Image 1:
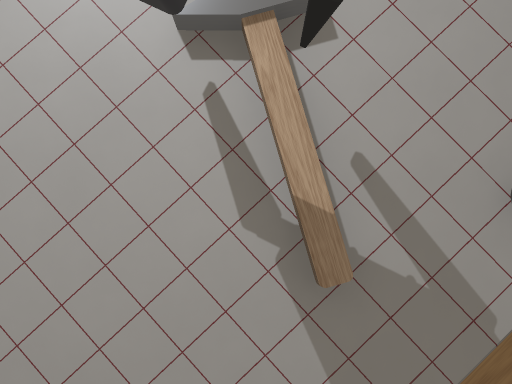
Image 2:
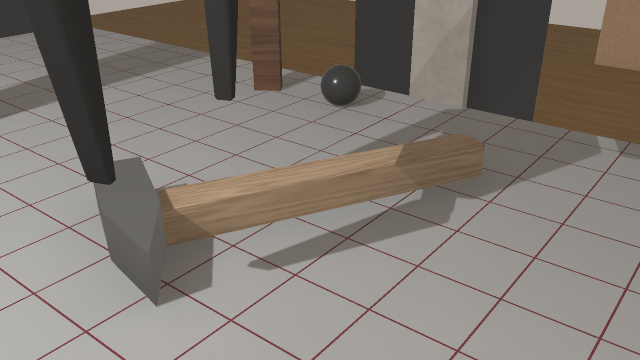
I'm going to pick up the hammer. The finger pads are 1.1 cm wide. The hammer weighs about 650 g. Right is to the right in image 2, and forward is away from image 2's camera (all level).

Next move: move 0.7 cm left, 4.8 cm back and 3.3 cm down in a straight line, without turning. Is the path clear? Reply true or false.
true
